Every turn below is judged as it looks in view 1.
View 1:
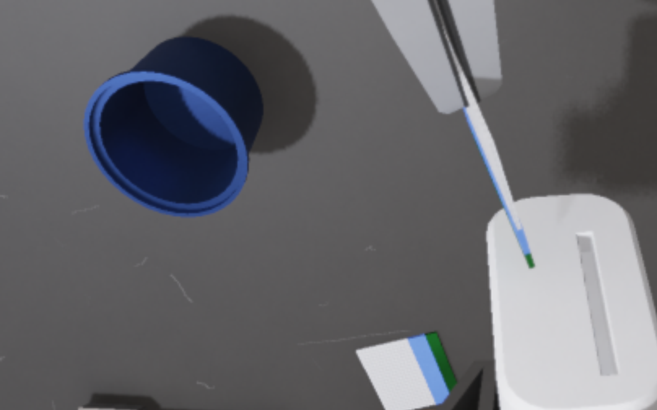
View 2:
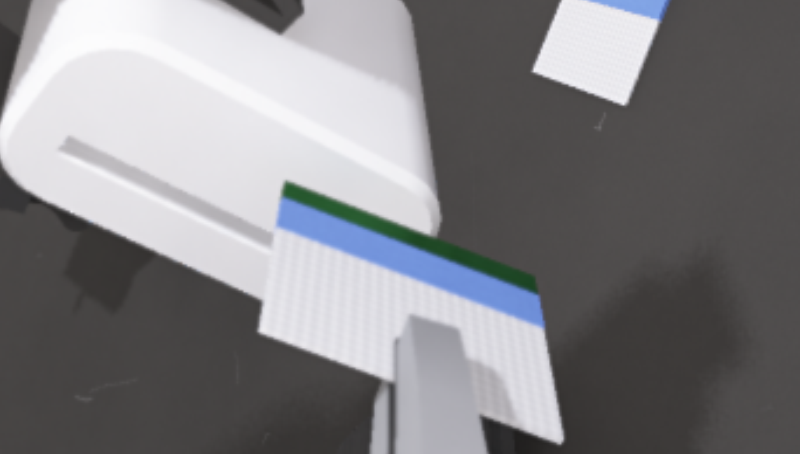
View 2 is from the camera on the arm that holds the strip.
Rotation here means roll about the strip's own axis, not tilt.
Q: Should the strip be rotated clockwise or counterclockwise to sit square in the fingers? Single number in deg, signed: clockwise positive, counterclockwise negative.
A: -4
